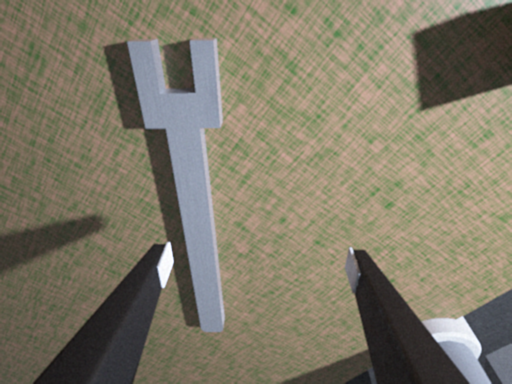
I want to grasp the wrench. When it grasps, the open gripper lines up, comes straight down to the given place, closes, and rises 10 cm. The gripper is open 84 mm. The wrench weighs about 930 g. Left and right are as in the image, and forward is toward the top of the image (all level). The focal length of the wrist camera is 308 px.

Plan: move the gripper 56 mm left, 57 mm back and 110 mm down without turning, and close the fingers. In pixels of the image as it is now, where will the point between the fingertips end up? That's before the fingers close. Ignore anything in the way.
(196, 215)

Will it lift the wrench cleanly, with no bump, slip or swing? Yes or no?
Yes
